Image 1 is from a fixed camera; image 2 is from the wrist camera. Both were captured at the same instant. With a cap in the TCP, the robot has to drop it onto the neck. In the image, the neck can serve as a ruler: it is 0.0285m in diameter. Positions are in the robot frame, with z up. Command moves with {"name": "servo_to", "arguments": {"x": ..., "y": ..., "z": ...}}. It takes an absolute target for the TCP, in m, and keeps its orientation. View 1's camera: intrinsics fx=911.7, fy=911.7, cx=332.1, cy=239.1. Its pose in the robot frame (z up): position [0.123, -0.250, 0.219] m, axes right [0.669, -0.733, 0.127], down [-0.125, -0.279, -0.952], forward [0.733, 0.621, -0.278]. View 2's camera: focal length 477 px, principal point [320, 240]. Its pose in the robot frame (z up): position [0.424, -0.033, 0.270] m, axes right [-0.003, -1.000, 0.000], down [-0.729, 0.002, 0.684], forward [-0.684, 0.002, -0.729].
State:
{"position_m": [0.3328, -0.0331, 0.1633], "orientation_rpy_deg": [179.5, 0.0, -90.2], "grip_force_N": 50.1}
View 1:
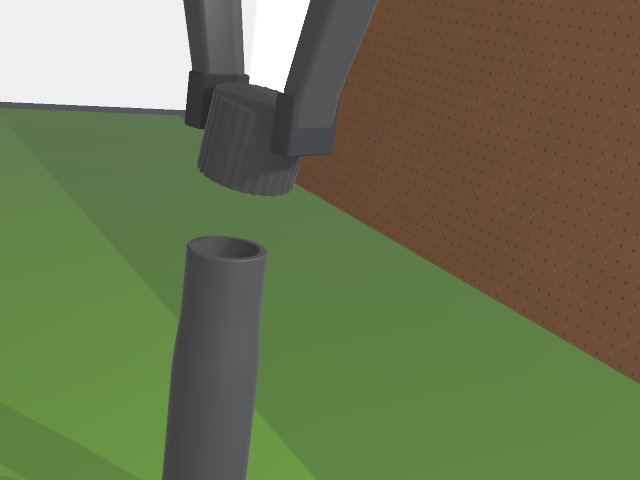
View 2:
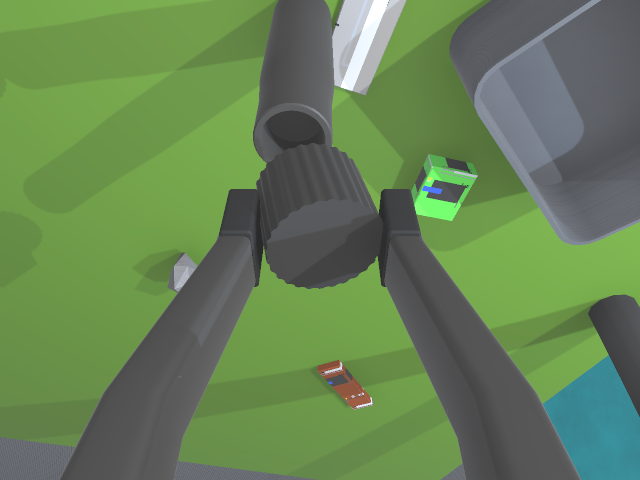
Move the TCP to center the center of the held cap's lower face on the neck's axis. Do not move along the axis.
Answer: {"name": "servo_to", "arguments": {"x": 0.3335, "y": -0.0270, "z": 0.1633}}
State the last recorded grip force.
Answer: 50.1 N
